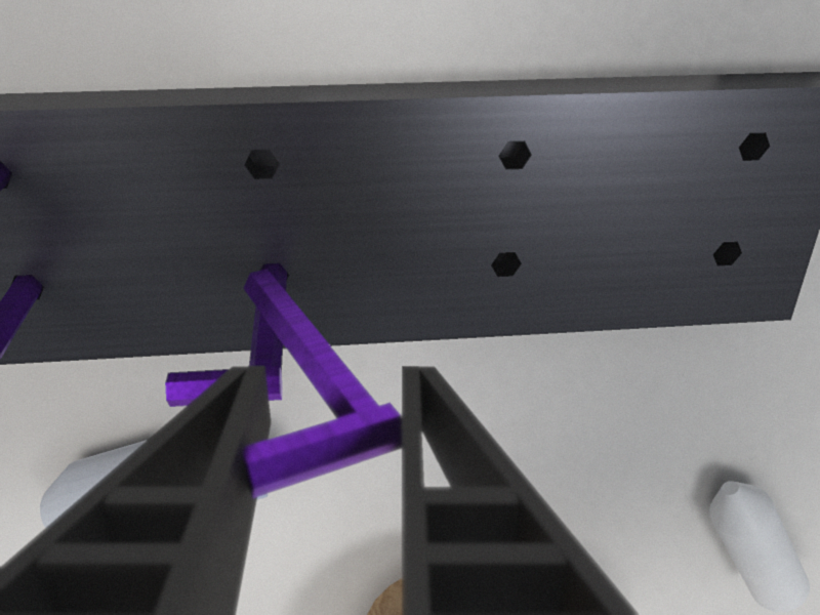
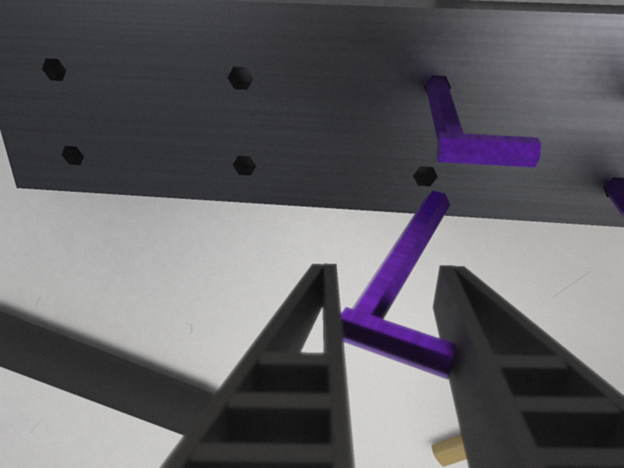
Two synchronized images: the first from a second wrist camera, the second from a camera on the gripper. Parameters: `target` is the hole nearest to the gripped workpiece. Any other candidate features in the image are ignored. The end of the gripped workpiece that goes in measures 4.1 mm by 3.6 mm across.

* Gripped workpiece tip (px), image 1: (259, 283)
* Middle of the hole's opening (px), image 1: (262, 164)
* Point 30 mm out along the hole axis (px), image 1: (246, 266)
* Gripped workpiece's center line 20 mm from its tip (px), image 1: (322, 365)
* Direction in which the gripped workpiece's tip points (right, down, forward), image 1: [-0.45, -0.42, 0.79]
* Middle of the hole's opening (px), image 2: (425, 176)
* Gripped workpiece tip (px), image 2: (438, 201)
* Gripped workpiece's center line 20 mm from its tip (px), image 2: (393, 272)
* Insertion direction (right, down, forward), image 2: [0.11, -0.53, 0.84]
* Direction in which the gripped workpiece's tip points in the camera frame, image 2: [0.46, -0.51, 0.73]
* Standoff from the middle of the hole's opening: 22.1 mm
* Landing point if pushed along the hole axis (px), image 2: (428, 145)
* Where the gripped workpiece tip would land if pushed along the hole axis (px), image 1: (268, 207)
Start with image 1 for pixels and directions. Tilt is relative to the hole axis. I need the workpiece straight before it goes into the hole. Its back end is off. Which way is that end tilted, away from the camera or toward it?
Toward the camera.
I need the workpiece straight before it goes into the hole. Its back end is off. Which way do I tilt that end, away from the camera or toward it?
Away from the camera.
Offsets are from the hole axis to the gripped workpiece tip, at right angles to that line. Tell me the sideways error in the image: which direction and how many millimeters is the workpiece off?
Right, 1.6 mm
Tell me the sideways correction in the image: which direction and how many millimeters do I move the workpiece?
Left, 1.6 mm
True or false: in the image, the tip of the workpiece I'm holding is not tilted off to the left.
False
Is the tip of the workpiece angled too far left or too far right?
Too far left
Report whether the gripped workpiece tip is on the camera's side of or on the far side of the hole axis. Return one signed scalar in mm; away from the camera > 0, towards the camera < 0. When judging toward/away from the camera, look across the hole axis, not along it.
6.3
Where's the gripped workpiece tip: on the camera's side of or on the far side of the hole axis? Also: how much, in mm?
6.3 mm to the far side
